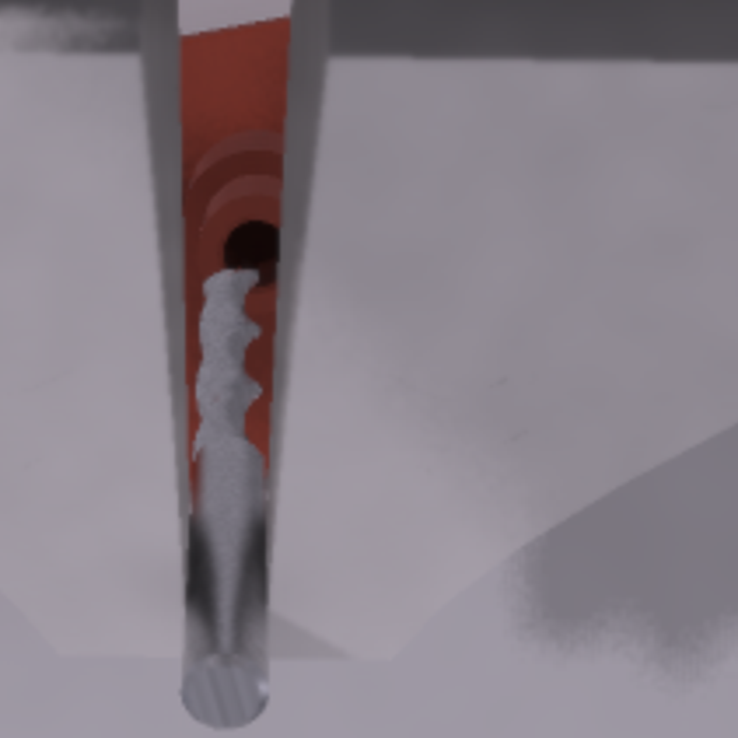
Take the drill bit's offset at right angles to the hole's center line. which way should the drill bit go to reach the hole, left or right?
right

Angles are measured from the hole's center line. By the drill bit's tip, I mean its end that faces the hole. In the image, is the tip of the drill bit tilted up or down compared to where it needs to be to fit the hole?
up

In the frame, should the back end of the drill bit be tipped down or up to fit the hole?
up
